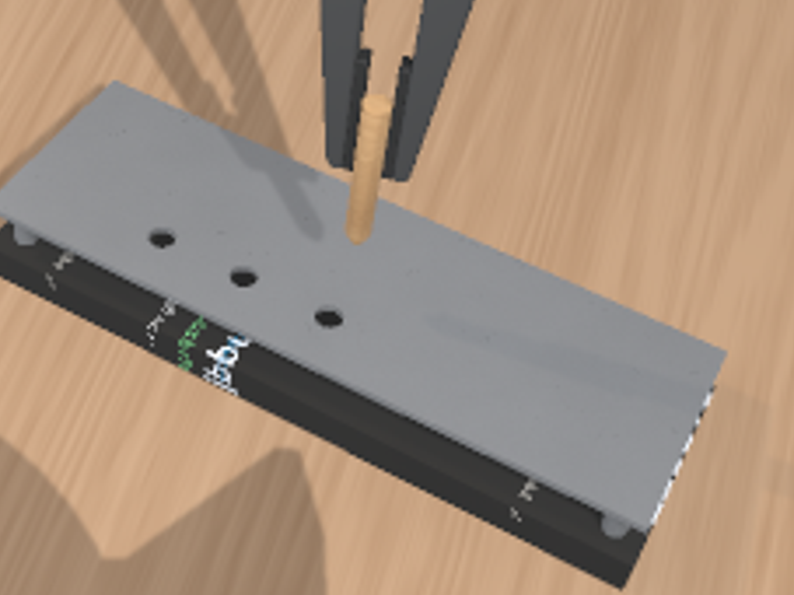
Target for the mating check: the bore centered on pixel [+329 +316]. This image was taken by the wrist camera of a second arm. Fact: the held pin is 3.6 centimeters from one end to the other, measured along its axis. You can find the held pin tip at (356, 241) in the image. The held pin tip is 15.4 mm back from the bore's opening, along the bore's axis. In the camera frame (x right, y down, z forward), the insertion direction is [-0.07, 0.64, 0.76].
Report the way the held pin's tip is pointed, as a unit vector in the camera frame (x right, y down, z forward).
[-0.07, 0.64, 0.77]

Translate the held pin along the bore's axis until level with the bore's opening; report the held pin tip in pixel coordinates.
(348, 292)

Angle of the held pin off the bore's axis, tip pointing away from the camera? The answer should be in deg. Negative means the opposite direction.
0

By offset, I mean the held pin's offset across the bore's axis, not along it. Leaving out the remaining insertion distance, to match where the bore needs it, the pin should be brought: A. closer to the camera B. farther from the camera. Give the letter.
A
